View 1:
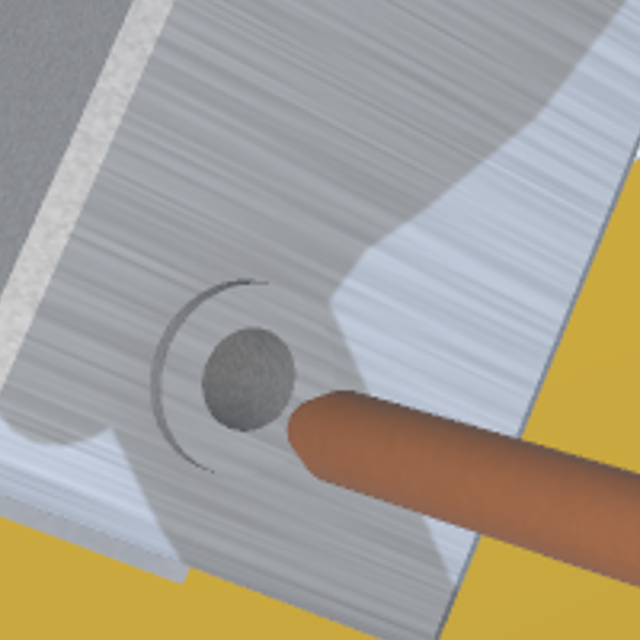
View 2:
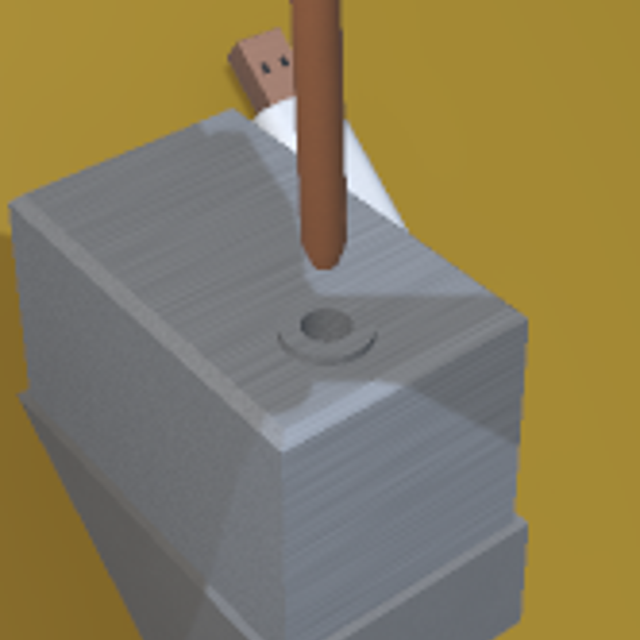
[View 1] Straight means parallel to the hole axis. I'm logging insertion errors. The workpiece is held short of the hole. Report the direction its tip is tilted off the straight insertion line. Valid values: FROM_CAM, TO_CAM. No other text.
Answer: FROM_CAM
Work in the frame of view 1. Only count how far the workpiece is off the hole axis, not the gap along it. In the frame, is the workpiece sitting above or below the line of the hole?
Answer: Below
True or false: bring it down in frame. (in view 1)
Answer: False
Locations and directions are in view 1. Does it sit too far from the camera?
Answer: No.
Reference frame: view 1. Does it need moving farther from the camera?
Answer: Yes.
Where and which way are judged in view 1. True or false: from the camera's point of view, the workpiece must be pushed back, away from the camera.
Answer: True
